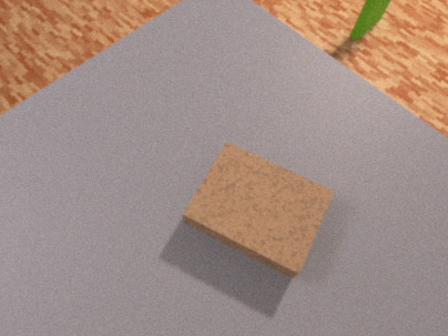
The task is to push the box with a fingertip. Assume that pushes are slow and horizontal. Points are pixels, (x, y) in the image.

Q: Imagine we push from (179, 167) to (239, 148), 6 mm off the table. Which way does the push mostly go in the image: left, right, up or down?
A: right

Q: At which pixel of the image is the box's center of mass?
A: (258, 207)

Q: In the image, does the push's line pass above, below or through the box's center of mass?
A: Above it

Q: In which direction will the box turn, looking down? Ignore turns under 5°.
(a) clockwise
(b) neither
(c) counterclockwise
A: a
